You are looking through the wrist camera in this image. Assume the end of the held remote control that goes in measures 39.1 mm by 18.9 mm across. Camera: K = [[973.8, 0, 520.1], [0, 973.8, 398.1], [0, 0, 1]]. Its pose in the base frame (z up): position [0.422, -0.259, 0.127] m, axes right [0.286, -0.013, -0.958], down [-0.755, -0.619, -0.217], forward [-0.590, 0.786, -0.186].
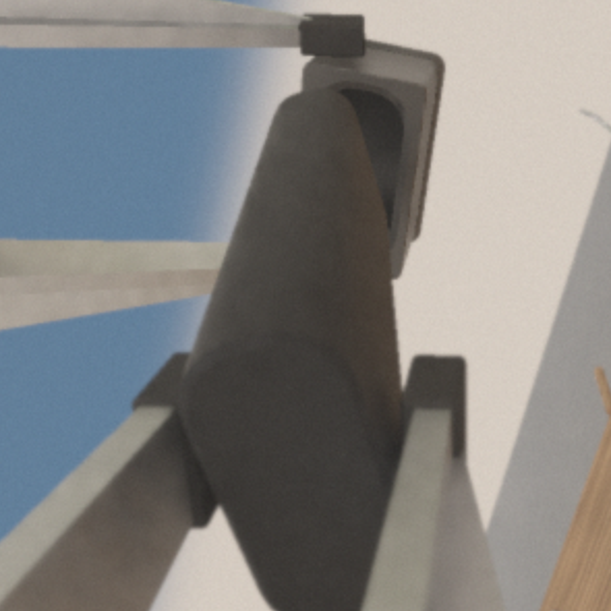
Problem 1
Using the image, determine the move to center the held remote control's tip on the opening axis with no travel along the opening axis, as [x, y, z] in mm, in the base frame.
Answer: [-1.3, -0.5, -4.5]

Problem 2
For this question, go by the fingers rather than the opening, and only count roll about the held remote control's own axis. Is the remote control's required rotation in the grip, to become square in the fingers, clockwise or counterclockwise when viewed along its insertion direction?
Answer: Clockwise

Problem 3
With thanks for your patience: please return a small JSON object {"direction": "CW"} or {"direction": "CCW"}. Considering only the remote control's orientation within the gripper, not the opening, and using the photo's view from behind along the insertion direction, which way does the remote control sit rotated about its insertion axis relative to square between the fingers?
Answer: {"direction": "CCW"}

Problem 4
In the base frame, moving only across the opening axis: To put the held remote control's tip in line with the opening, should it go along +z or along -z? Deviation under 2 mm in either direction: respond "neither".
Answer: -z

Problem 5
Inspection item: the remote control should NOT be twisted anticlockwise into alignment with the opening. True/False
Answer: True

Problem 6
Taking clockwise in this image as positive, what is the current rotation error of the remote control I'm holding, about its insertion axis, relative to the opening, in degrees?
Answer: -23°

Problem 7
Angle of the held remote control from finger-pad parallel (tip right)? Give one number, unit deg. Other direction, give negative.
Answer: -8

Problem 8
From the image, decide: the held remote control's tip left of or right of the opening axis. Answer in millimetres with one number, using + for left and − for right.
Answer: 3.9

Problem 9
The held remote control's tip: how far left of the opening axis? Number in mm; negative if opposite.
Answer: 3.9

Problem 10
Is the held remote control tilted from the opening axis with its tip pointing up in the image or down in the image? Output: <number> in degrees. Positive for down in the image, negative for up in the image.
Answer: 1

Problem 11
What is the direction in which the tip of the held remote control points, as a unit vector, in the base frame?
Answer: [-0.21, 0.98, 0.08]

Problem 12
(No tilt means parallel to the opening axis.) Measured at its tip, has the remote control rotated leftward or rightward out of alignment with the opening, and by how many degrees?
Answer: Leftward, 9°

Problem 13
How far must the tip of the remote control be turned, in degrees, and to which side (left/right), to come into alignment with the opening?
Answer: 9 degrees, right

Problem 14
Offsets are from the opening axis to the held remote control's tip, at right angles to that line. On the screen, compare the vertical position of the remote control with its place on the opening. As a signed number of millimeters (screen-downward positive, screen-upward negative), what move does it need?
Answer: +2.6 mm

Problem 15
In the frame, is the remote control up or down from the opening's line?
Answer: It's up from the line in the frame.

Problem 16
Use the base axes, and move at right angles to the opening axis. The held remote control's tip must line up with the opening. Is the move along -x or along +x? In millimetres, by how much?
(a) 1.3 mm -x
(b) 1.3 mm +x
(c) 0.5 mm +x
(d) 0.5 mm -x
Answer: a

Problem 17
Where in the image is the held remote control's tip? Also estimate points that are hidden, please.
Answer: (331, 174)

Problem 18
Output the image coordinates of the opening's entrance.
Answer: (354, 177)

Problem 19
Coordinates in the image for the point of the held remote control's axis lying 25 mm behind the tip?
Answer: (329, 205)

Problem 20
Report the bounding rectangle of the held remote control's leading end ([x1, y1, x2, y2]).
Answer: [279, 92, 381, 250]

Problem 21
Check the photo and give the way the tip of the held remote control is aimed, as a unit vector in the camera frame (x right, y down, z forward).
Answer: [-0.15, -0.46, 0.87]

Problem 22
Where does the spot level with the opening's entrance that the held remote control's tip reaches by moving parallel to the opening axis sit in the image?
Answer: (337, 166)

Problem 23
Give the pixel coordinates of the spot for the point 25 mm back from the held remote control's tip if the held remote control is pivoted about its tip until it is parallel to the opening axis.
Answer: (310, 207)

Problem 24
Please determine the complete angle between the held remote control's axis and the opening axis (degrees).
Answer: 9
